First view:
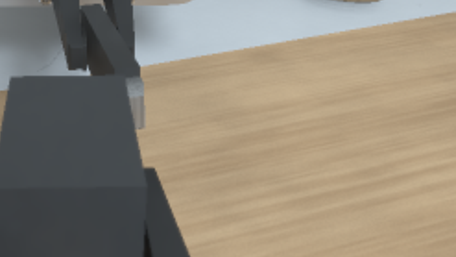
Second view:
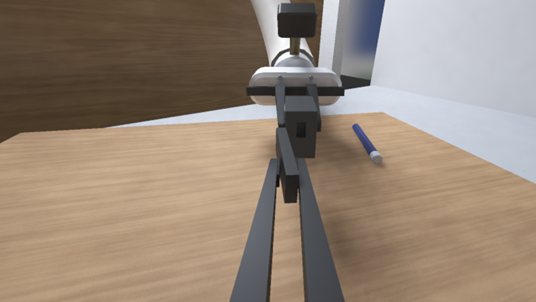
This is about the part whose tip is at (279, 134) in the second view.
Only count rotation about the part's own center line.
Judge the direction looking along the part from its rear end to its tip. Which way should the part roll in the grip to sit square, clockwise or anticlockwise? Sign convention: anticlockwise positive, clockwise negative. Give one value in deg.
3
